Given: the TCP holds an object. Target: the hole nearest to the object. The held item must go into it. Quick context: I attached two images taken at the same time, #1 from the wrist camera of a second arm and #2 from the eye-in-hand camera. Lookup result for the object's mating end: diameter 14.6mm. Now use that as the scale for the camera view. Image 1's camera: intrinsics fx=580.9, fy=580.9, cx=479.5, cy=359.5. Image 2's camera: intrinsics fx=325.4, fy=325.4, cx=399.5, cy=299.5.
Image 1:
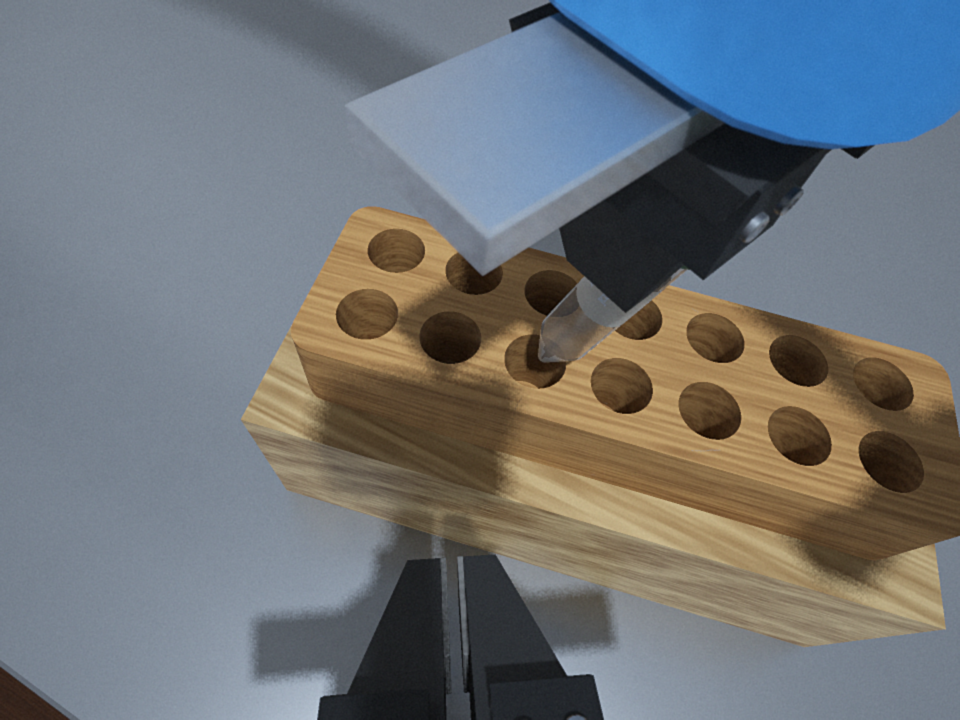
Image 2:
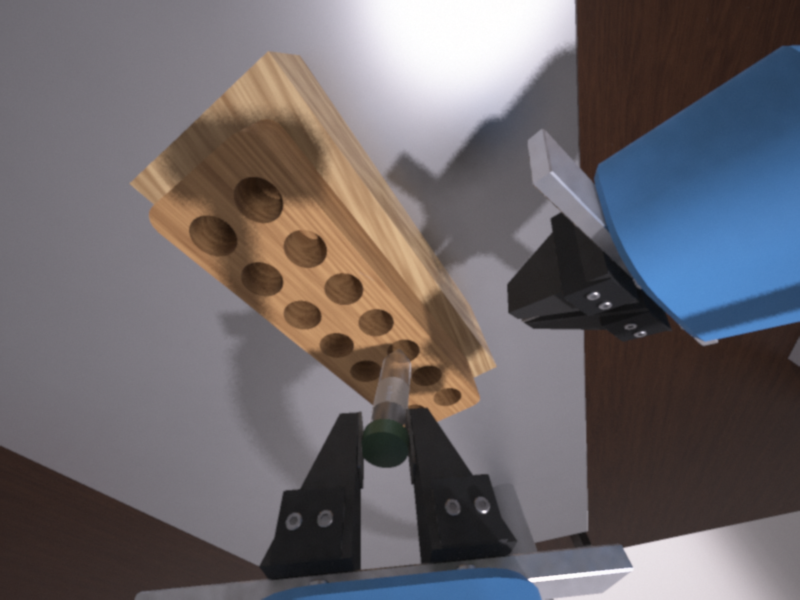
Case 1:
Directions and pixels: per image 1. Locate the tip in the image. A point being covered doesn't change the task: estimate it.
(543, 356)
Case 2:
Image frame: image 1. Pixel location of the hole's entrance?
(535, 360)
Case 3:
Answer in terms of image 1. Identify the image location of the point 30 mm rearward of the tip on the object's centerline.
(597, 305)
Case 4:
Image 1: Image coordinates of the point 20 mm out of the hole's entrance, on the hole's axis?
(548, 322)
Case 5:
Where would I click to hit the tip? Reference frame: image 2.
(398, 351)
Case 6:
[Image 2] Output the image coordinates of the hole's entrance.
(403, 351)
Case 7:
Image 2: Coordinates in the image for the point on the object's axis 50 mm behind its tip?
(388, 417)
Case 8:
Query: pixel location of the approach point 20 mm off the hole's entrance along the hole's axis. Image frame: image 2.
(407, 380)
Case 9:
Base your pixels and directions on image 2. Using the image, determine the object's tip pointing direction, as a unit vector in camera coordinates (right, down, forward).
[0.08, -0.39, 0.92]
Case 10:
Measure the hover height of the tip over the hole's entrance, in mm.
0.6 mm
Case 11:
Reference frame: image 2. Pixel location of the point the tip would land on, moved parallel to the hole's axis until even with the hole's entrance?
(398, 350)
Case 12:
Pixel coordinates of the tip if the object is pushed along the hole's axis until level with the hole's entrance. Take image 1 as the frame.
(543, 357)
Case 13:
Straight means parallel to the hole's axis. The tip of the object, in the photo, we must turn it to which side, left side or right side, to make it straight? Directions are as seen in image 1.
right
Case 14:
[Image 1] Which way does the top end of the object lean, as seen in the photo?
Right
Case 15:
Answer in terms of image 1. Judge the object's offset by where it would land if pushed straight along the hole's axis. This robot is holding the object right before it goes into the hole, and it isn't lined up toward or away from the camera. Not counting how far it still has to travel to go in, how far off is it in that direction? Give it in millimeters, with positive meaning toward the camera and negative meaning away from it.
-1.9 mm
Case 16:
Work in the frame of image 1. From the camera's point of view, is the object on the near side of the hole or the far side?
The far side.
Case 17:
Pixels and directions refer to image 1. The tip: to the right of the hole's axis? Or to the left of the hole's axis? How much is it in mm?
Right, 1.9 mm
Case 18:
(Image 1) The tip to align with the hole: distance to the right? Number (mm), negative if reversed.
-1.9
